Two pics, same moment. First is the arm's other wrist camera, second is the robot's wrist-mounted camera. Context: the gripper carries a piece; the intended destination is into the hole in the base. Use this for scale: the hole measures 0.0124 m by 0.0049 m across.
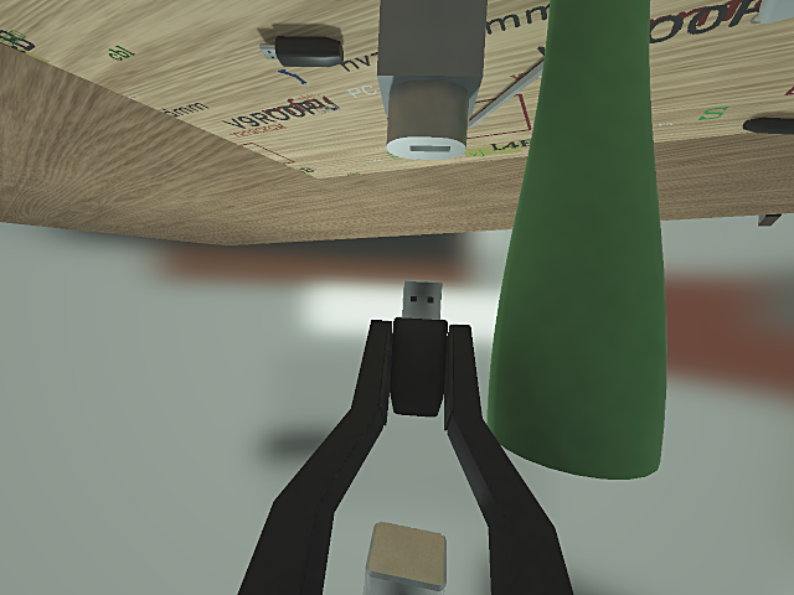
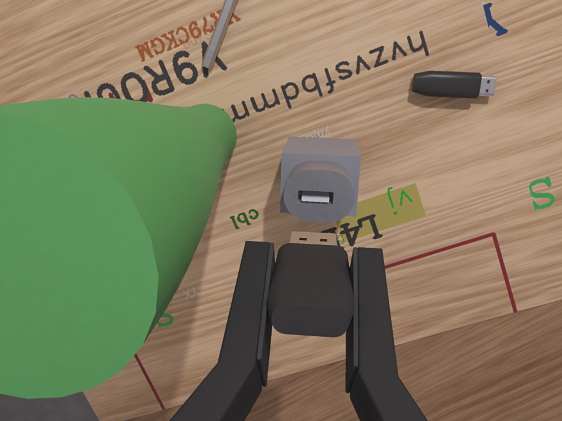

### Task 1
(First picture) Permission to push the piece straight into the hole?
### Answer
Yes. It's lined up and straight, so guide it straight in.
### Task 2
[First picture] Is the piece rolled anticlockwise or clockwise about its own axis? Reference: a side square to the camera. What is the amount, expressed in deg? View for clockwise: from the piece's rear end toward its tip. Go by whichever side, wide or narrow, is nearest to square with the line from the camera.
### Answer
0°
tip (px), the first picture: (423, 281)
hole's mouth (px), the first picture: (430, 148)
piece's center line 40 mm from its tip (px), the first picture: (415, 405)
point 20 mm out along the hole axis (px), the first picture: (426, 213)
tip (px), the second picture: (313, 239)
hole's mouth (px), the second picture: (315, 197)
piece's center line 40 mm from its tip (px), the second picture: (310, 315)
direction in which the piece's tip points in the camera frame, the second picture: [0.08, -0.30, 0.95]
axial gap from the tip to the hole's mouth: 41.3 mm
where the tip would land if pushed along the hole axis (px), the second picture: (315, 198)
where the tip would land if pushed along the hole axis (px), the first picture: (430, 148)
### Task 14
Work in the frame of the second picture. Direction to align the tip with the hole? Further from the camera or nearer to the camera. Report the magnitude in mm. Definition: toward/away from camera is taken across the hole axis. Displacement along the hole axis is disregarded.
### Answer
0.0 mm
